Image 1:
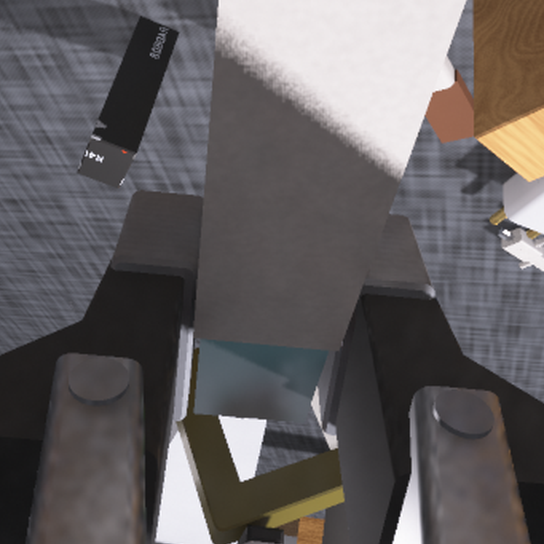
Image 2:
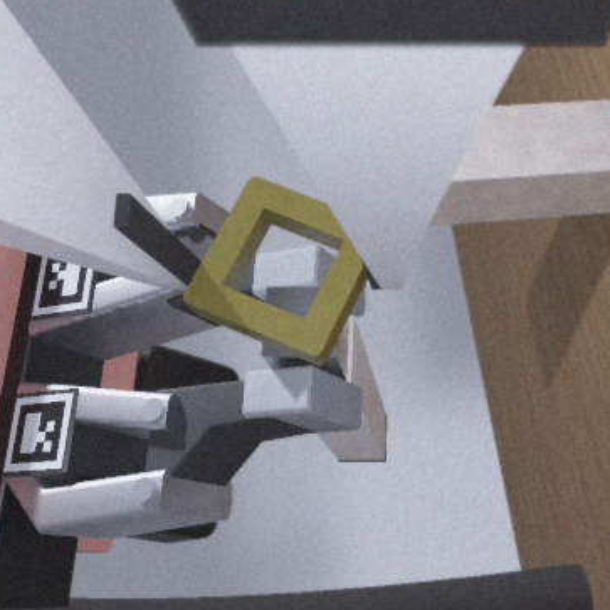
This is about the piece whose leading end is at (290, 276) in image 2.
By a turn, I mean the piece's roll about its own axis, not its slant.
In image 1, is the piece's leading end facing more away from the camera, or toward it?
Toward
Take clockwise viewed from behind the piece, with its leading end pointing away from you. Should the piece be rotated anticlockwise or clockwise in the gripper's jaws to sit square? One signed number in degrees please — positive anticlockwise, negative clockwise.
+23
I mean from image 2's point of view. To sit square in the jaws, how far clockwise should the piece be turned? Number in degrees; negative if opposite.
-23
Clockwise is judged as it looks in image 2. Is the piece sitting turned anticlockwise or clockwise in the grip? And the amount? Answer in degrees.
Clockwise, 23°
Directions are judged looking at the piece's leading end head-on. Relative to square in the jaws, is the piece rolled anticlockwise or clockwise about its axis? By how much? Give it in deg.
Anticlockwise, 23°
